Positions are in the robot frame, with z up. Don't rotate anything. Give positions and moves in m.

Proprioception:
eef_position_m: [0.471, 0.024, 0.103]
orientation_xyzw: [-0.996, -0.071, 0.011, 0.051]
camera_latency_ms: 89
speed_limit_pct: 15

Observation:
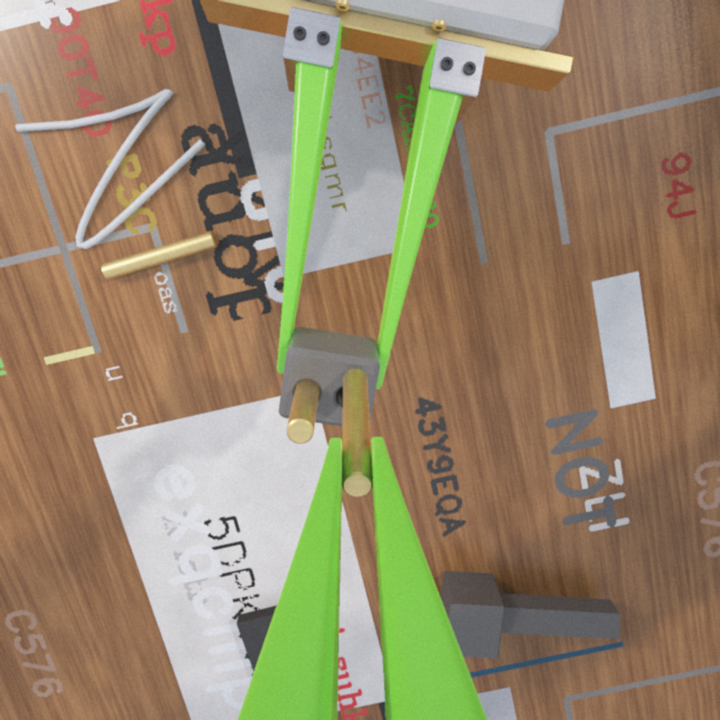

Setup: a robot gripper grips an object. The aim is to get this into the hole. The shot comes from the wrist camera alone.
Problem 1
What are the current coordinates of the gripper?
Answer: [0.471, 0.024, 0.103]

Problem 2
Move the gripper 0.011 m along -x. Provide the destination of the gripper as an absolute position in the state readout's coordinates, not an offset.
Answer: [0.460, 0.024, 0.103]
